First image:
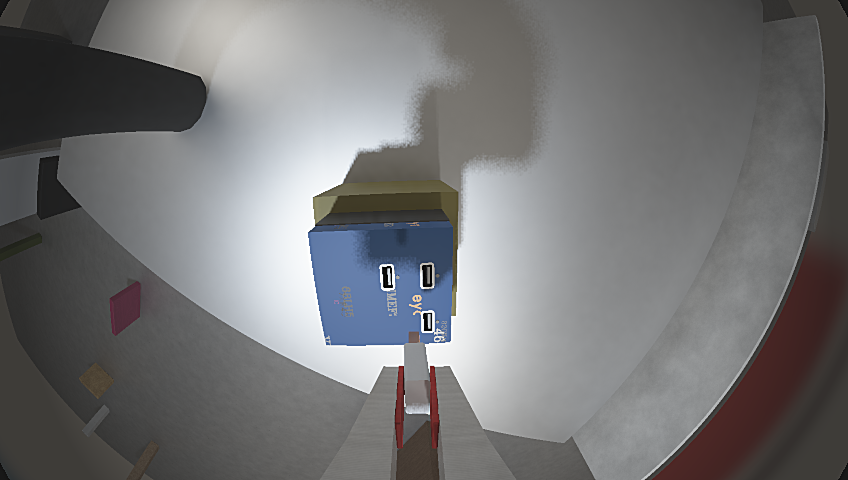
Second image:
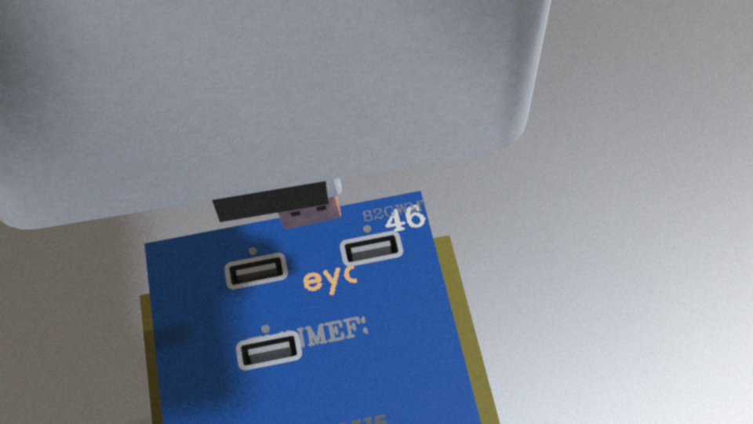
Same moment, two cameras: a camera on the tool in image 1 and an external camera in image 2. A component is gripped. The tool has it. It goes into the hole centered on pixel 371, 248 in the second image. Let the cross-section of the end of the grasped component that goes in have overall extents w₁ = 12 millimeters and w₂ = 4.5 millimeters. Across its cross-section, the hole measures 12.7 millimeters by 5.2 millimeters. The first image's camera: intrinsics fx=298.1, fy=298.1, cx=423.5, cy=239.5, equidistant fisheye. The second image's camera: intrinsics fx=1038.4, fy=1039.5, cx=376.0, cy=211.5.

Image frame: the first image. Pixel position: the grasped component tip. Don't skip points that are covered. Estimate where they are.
(413, 343)
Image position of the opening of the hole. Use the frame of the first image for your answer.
(427, 322)
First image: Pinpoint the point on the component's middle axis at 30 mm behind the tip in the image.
(416, 386)
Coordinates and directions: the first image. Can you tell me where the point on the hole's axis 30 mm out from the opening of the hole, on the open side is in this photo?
(432, 354)
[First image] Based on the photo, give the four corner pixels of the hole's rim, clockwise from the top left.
(423, 312), (432, 312), (432, 331), (423, 331)
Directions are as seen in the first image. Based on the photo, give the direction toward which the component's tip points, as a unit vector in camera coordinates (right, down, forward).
[-0.07, -0.19, 0.98]
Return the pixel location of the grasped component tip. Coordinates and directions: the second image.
(311, 214)
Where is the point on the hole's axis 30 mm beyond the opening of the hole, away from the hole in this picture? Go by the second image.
(366, 185)
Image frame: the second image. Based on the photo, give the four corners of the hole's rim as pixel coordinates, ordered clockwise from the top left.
(343, 244), (394, 234), (399, 252), (347, 262)
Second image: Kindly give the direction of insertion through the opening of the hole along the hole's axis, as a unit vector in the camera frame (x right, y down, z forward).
[0.03, 0.49, 0.87]
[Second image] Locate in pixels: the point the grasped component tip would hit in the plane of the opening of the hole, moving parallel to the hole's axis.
(325, 291)
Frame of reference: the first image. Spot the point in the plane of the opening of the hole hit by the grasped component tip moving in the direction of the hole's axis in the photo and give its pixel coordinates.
(411, 302)
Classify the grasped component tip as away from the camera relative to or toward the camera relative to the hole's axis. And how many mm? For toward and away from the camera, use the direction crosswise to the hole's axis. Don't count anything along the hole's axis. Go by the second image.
toward, 9.9 mm
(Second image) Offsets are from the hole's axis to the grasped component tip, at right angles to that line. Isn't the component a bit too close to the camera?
Yes
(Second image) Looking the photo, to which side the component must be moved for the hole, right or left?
Right
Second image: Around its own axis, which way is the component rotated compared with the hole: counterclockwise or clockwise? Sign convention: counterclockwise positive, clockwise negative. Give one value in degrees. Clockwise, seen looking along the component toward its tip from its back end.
-1
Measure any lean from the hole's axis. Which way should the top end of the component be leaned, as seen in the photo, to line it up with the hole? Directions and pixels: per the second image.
Right
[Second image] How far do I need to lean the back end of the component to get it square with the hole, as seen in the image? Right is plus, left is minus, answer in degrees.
5°
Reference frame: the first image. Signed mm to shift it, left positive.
-8.0 mm
